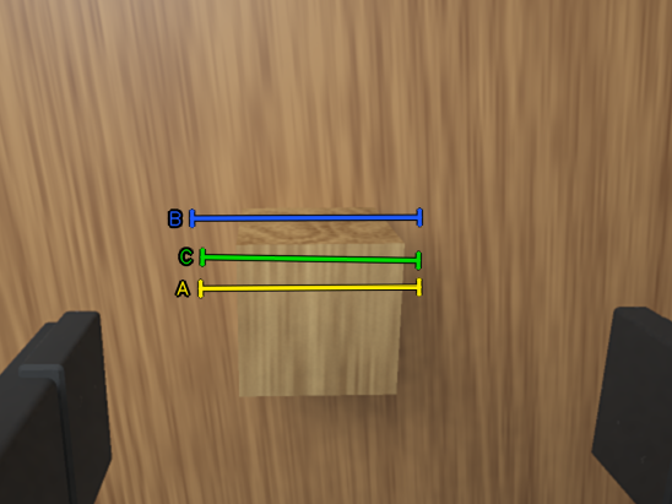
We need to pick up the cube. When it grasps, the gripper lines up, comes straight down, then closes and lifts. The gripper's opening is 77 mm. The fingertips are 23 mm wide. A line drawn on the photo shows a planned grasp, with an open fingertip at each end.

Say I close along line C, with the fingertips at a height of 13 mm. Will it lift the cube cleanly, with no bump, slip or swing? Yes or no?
Yes
